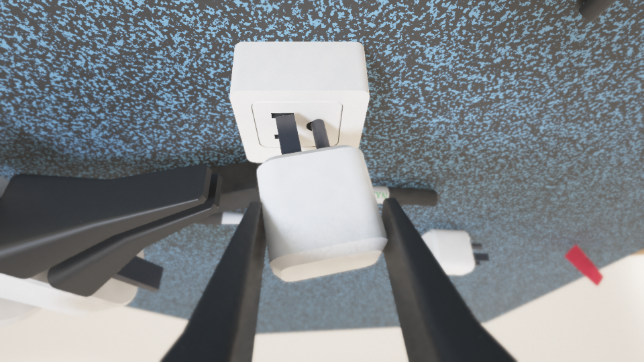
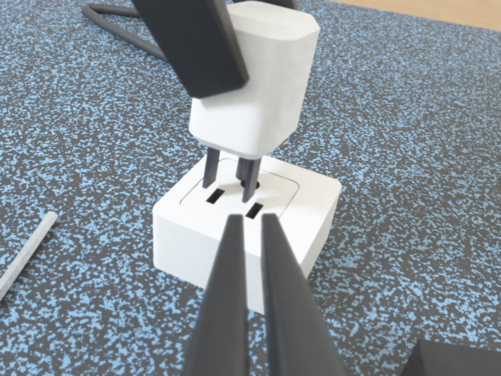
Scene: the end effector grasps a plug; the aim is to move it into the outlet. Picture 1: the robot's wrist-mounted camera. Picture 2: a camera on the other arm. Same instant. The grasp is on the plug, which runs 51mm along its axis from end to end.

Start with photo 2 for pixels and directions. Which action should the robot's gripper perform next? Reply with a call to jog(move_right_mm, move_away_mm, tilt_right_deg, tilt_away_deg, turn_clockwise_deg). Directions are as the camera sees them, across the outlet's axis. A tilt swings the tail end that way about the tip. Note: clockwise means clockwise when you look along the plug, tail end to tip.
jog(2.4, -1.9, -4, -9, 1)
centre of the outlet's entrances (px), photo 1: x=298, y=126
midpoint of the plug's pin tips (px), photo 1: x=300, y=124
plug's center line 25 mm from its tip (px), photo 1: x=314, y=188
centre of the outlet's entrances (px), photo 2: x=242, y=194
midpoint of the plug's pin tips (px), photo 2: x=235, y=185
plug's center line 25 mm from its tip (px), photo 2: x=249, y=107
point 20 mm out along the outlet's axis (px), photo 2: x=249, y=137
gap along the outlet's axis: 1.5 mm
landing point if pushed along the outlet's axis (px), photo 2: x=234, y=189
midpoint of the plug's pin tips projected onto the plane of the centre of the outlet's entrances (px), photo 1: x=300, y=121
